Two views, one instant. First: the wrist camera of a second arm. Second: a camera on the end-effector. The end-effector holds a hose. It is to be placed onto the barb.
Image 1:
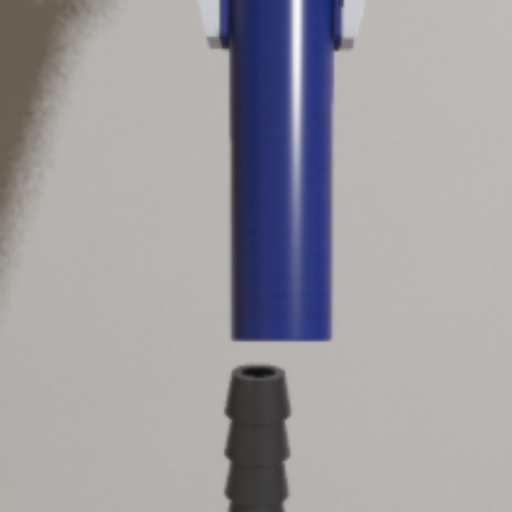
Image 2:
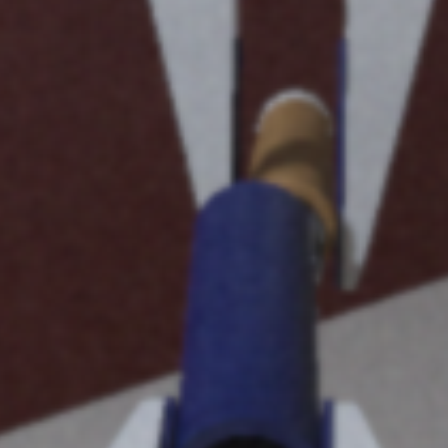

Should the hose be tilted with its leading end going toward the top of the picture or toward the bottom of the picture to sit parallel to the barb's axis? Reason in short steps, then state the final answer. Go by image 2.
Leading end at (253, 233)
30 mm back along its center line: (250, 369)
If it were straight, that would be at (242, 292)
The difference has a component of 80.0 px toward the bottom of the picture
At about 9.56 px/mm, that's 80.0 / 9.56 = 8.4 mm
Its rear end leans asin(8.4 / 30) = 16° that way, so its leading end points toward the top of the picture
Answer: down
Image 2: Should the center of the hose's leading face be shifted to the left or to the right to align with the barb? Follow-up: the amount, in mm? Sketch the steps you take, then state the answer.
Leading end at (253, 233), barb at (282, 273)
Gap along the axis ≈ 6.6 mm
Pushed straight on, it lands at (255, 222)
Its miss has a component of 27.5 px to the left
Scale that way ≈ 8.22 px/mm
Offset = 27.5 / 8.22 = 3.3 mm
Answer: right, 3.3 mm
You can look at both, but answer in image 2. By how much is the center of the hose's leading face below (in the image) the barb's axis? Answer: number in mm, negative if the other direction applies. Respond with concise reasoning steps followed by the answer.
Leading end at (253, 233), barb at (282, 273)
Gap along the axis ≈ 6.6 mm
Pushed straight on, it lands at (255, 222)
Its miss has a component of 50.6 px toward the top of the picture
Scale that way ≈ 8.04 px/mm
Offset = 50.6 / 8.04 = 6.3 mm
Answer: -6.3
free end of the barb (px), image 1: (258, 372)
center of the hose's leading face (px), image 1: (281, 341)
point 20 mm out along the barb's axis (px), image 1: (260, 235)
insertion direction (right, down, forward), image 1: [-0.02, 0.93, 0.38]
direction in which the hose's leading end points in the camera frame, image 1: [0.00, 0.99, 0.10]
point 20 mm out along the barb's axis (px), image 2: (279, 313)
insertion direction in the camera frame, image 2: [0.05, -0.22, 0.97]
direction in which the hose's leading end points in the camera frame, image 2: [0.03, -0.48, 0.88]
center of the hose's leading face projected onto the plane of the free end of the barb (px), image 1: (280, 386)
